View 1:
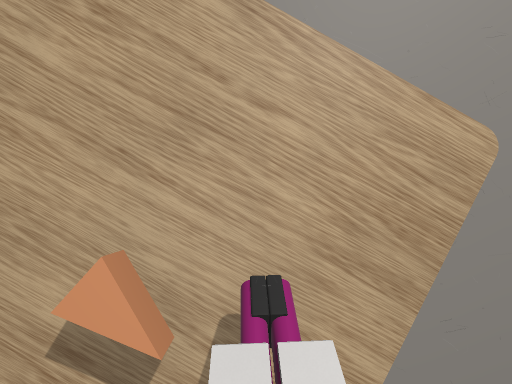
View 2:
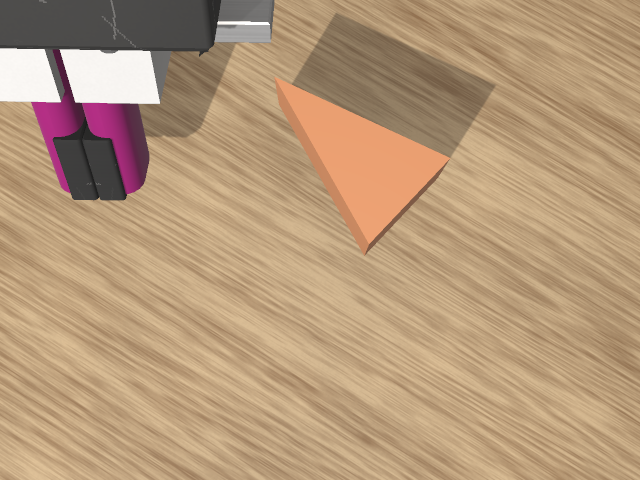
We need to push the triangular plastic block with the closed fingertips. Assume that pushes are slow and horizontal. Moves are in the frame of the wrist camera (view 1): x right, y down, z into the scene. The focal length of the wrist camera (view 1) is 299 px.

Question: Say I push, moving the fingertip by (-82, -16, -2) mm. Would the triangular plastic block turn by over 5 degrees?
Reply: Yes.

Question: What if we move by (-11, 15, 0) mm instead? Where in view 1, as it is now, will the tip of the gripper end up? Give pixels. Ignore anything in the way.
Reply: (244, 320)

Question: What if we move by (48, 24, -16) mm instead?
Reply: (367, 354)

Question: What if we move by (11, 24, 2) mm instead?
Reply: (286, 335)

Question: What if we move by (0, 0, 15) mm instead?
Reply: (264, 282)

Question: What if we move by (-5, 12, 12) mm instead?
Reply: (255, 306)
